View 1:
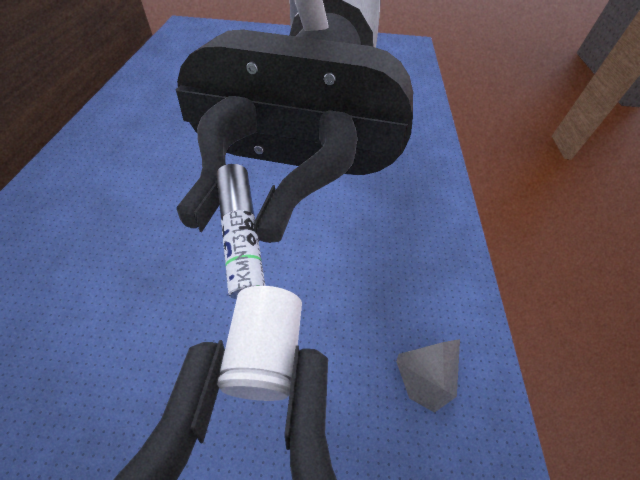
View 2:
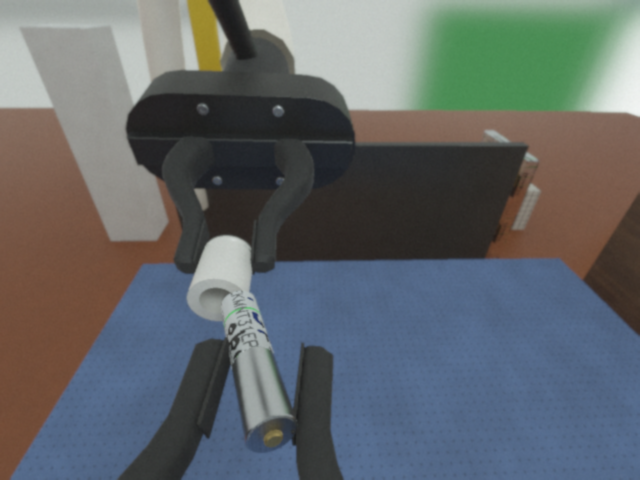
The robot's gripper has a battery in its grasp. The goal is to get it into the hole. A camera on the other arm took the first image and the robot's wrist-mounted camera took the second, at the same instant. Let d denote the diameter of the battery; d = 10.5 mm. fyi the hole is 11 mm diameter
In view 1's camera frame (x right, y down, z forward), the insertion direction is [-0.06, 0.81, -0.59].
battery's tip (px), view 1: [247, 293]
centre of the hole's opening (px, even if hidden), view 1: [269, 301]
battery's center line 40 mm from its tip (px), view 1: [233, 182]
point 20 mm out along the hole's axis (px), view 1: [279, 243]
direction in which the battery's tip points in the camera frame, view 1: [0.22, 0.86, -0.45]
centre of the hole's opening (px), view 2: [217, 300]
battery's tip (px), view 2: [238, 304]
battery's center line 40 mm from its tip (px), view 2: [267, 417]
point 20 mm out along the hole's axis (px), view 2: [203, 355]
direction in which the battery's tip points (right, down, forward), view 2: [-0.36, -0.41, 0.84]
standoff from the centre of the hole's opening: 1.9 mm
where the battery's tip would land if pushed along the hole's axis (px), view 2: [239, 300]
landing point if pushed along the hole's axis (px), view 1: [246, 299]
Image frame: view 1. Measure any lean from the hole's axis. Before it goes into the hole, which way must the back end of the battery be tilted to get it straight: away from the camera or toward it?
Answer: The back end must be tilted 5° away from the camera.
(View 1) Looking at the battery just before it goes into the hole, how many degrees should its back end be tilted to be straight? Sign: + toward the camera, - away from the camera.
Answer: -5°
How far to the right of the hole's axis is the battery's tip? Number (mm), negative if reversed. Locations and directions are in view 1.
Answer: -6.5
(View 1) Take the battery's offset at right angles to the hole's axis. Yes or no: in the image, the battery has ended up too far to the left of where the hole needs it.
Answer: Yes
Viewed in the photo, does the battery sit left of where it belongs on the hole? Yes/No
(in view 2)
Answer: No
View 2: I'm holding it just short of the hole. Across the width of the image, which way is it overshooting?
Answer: To the right.
